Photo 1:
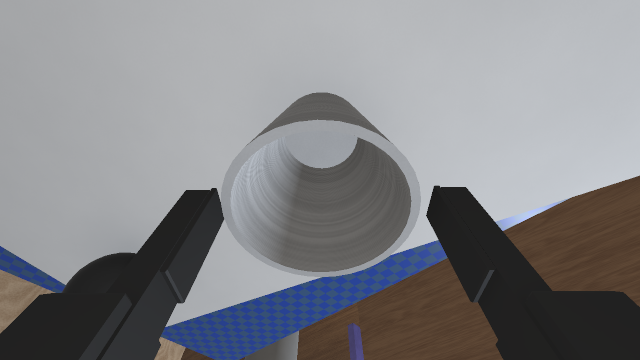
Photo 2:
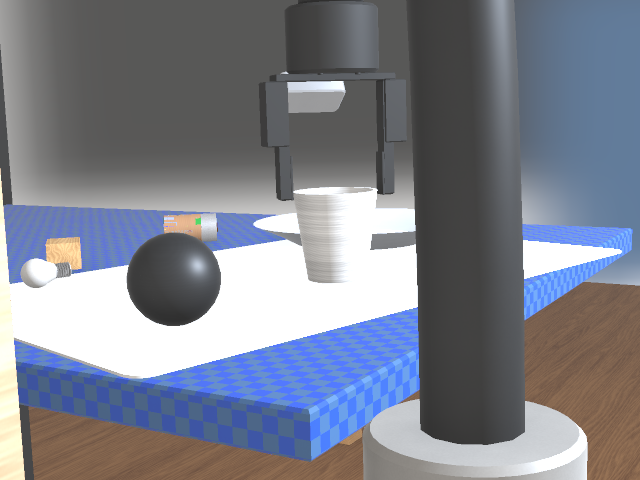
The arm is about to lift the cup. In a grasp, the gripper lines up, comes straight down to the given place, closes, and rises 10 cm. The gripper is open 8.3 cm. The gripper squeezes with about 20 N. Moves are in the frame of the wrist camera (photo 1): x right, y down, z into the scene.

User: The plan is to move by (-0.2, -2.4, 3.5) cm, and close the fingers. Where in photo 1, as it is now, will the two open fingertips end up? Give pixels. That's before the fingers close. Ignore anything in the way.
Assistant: (243, 152) and (398, 150)

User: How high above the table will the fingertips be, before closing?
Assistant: 3.1 cm

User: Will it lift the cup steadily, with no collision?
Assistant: Yes

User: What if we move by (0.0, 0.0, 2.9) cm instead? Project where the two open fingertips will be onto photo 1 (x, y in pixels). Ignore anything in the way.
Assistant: (243, 197) and (404, 196)

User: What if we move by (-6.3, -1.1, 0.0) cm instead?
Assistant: (64, 175) and (270, 173)

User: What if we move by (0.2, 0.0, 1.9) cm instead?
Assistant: (240, 199) and (415, 197)

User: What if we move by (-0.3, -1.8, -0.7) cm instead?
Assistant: (205, 157) and (427, 154)

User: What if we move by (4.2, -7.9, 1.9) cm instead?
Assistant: (324, 33) and (500, 29)

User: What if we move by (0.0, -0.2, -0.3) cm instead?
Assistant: (218, 199) and (433, 197)

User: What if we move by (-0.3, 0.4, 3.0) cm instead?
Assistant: (238, 205) and (399, 203)
